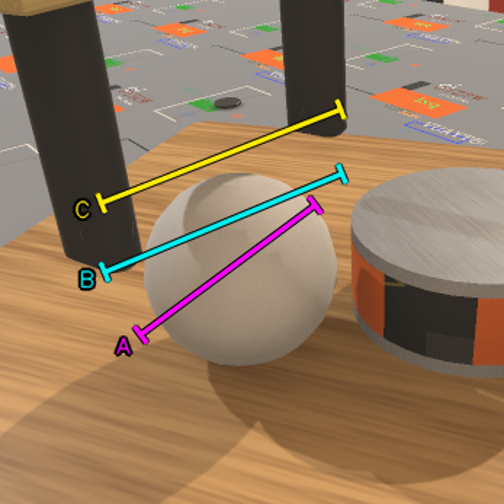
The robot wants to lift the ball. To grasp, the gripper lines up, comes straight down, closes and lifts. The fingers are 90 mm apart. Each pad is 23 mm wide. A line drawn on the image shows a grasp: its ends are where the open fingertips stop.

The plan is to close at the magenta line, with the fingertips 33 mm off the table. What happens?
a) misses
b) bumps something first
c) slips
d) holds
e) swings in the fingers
d
